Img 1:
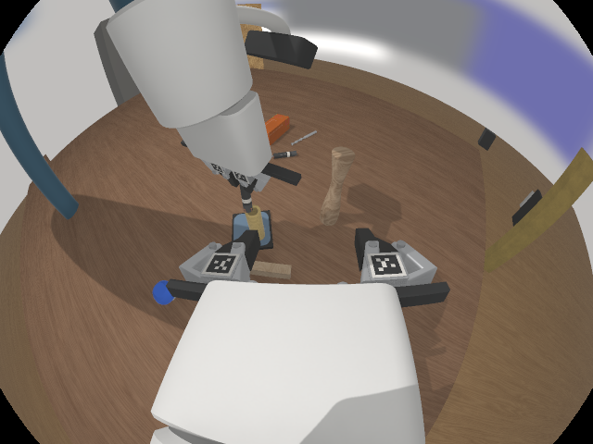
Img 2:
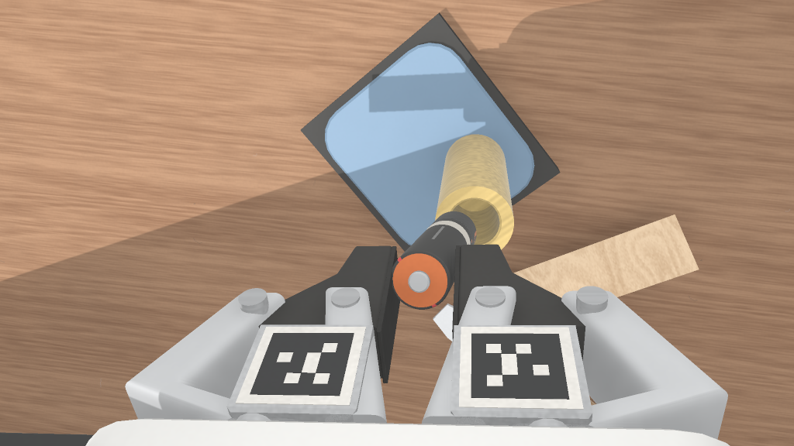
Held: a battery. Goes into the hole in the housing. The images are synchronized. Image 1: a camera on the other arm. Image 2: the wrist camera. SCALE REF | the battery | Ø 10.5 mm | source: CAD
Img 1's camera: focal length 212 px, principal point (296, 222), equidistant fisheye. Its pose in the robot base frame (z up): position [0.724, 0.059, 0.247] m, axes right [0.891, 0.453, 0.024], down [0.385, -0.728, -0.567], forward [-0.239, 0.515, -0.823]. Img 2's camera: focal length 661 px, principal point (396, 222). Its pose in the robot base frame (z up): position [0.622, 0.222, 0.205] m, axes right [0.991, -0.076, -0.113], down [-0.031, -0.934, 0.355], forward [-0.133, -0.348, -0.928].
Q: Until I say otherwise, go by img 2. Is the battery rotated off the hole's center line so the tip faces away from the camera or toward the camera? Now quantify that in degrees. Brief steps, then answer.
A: Tip at (454, 233)
30 mm back along its center line: (433, 262)
If it were straight, that would be at (449, 290)
The difference has a component of 26.1 px toward the camera
At about 4.73 px/mm, that's 26.1 / 4.73 = 5.5 mm
Its rear end leans asin(5.5 / 30) = 11° that way, so its tip points away from the camera
Final answer: 11 degrees away

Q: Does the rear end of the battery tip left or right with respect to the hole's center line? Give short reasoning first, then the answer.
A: Tip at (454, 233)
30 mm back along its center line: (433, 262)
If it were straight, that would be at (449, 290)
The difference has a component of 17.1 px left
At about 5.24 px/mm, that's 17.1 / 5.24 = 3.3 mm
Its rear end leans asin(3.3 / 30) = 6° that way, so its tip points right
Final answer: left

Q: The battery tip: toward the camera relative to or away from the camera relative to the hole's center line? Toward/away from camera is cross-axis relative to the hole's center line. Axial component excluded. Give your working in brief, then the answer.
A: Img 2: tip at (454, 233), hole at (474, 223)
Img 1: tip at (248, 210), hole at (252, 211)
Let g be the gap along the axis, d the offset away from img 2's camera, and s the offset to the right in img 2
s ≈ -4.5 mm
In img 2 it looks 2.3 mm out along the axis: 0.36 g + 0.93 d + 0.04 s = 2.3
In img 1 it looks 2.5 mm out along the axis: 0.62 g - 0.51 d - 0.59 s = 2.5
Solving: g = 1.5 mm, d = 2.1 mm
Final answer: away

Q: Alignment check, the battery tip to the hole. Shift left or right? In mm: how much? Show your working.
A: Tip at (454, 233), hole at (474, 223)
Gap along the axis ≈ 1.4 mm
Pushed straight in, it lands at (454, 230)
Its miss has a component of 19.4 px left
Scale that way ≈ 4.28 px/mm
Offset = 19.4 / 4.28 = 4.5 mm
Final answer: 4.5 mm right
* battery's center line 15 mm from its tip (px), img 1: (246, 199)
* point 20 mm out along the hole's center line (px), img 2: (473, 257)
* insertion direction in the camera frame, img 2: [0.11, -0.35, 0.93]
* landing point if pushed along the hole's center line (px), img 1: (248, 210)

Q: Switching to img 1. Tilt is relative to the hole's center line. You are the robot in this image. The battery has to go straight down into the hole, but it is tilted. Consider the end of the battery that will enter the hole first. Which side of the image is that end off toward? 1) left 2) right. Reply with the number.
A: 1

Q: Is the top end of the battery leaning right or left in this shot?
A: Right.
